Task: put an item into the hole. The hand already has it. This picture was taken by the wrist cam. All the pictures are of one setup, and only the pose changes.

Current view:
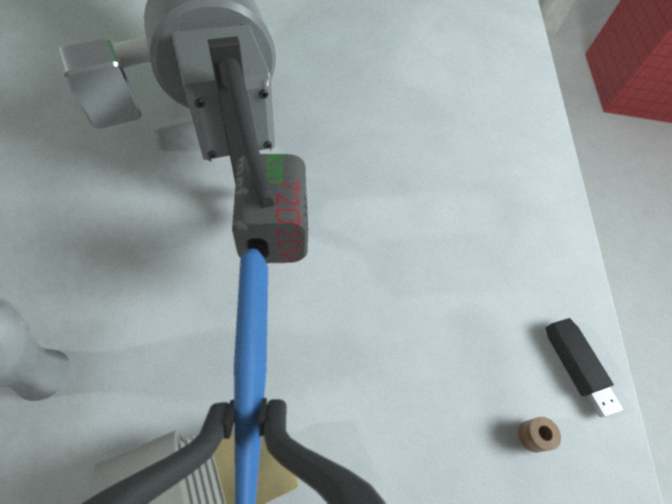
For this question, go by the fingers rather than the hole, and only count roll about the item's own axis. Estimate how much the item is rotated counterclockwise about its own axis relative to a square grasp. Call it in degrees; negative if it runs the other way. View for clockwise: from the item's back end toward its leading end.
19

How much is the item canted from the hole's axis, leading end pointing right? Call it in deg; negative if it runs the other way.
0

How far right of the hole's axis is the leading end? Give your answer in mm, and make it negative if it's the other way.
-0.9

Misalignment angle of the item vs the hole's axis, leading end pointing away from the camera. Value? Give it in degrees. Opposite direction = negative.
0

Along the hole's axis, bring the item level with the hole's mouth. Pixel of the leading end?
(255, 236)

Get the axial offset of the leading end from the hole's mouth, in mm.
9.4 mm

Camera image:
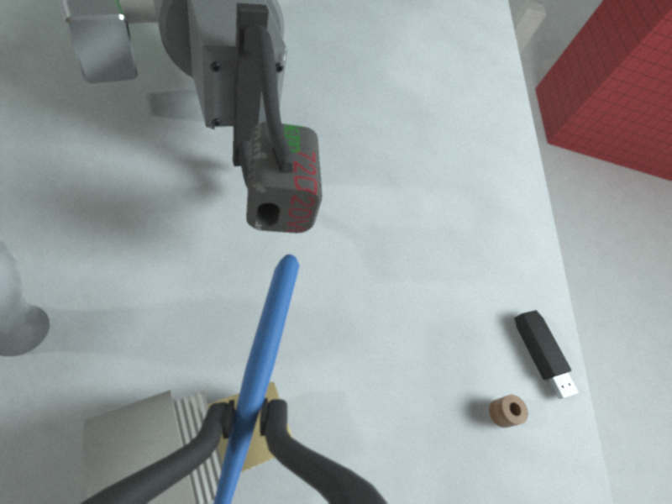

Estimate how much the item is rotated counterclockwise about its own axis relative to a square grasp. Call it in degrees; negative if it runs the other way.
-20

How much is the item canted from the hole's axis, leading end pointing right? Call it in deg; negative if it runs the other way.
14

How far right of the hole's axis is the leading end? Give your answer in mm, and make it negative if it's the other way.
9.0

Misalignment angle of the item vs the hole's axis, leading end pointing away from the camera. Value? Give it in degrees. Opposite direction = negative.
1

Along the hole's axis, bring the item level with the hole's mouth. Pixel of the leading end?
(288, 212)

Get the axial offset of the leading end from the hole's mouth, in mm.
25.0 mm

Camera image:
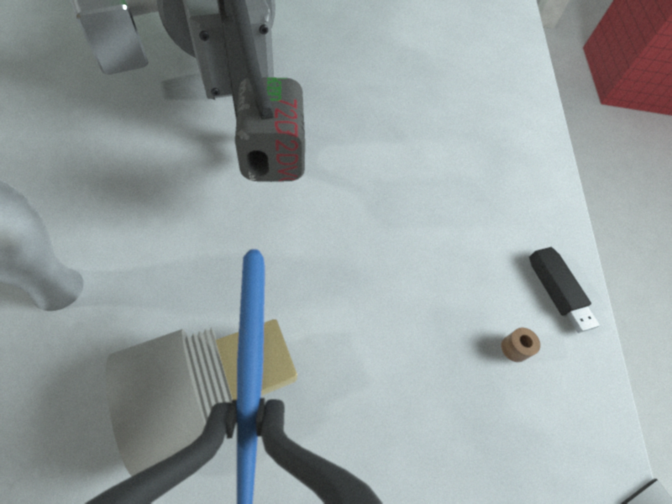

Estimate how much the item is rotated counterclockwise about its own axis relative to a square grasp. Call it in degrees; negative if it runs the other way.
0

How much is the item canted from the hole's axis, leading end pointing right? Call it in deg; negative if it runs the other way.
0

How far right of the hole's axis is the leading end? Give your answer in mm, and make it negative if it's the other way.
0.0

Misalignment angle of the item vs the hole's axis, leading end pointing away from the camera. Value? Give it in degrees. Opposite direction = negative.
0

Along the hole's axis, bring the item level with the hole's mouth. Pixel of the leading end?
(258, 163)

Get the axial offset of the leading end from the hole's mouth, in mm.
51.9 mm

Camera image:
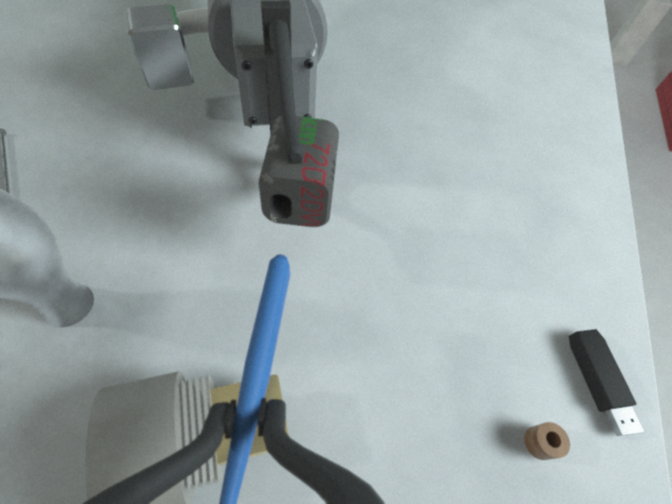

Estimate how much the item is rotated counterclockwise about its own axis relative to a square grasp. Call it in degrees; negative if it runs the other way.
2

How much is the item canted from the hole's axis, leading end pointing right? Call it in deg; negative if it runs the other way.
2

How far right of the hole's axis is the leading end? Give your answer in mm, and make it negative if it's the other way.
4.8

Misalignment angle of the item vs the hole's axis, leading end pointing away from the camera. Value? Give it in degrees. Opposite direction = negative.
2

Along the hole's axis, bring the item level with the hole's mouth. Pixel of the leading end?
(290, 211)

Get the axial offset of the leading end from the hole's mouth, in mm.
26.9 mm

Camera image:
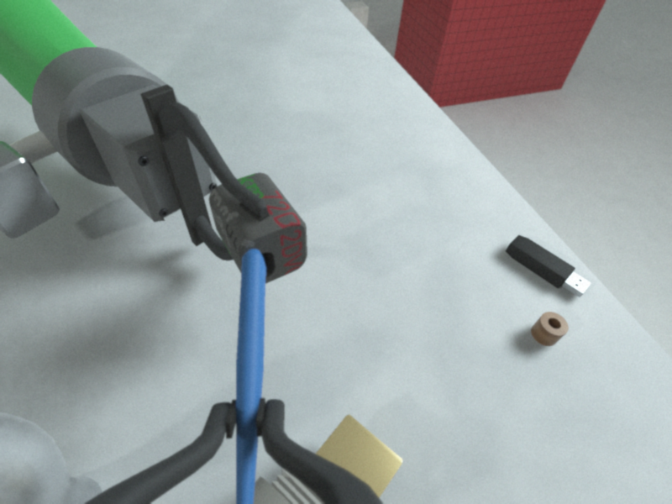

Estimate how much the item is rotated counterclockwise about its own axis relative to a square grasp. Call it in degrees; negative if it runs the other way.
4

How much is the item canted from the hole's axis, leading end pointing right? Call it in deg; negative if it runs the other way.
28

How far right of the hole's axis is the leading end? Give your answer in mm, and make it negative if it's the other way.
-1.1

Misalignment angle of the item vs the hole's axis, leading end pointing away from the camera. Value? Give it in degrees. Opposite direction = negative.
-3

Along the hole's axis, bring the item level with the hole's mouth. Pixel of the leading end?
(250, 248)

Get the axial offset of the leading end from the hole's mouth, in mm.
4.2 mm

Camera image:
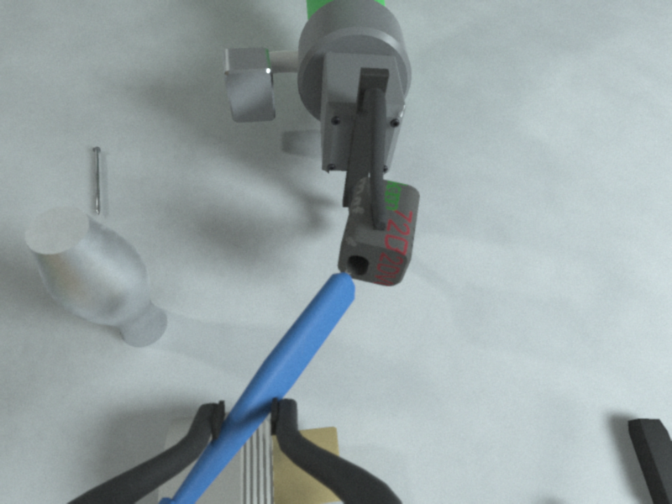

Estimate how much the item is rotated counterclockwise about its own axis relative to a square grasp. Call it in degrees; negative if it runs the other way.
31

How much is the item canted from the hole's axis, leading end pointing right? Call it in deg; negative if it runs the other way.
20

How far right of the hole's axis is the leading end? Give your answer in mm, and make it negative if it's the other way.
-2.5

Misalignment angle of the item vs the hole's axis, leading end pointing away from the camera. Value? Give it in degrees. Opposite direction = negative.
1

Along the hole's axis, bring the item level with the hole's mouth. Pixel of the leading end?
(356, 244)

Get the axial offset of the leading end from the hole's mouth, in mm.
18.6 mm
